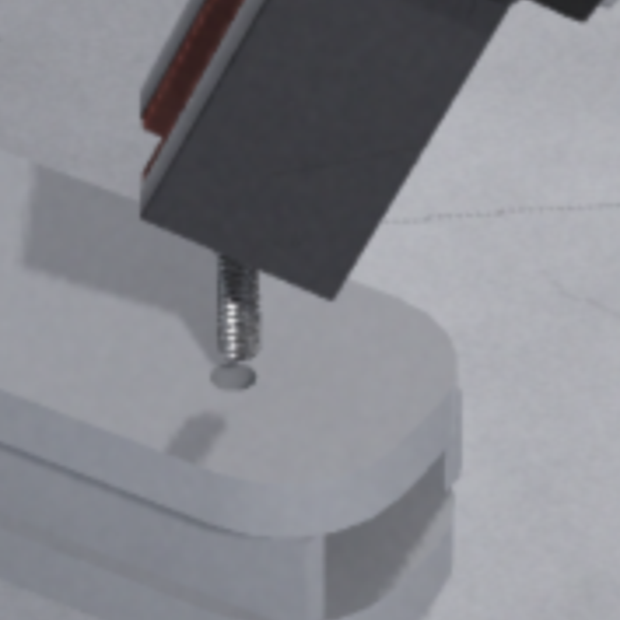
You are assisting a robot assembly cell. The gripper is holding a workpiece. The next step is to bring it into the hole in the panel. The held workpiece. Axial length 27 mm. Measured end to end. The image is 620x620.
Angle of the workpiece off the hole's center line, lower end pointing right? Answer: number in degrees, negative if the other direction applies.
0
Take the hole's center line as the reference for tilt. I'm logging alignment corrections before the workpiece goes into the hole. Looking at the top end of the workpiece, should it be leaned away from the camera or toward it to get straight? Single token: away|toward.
away
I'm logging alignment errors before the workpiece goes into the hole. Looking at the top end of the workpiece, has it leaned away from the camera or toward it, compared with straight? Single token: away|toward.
toward
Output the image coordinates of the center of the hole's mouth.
(233, 377)
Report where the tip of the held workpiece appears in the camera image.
(239, 348)
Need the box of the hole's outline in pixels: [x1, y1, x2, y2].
[209, 362, 256, 391]
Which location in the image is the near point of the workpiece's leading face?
(239, 363)
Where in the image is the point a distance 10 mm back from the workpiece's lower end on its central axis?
(237, 272)
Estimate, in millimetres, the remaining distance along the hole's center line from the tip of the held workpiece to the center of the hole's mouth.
3 mm
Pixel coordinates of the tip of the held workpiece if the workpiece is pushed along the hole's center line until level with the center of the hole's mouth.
(239, 377)
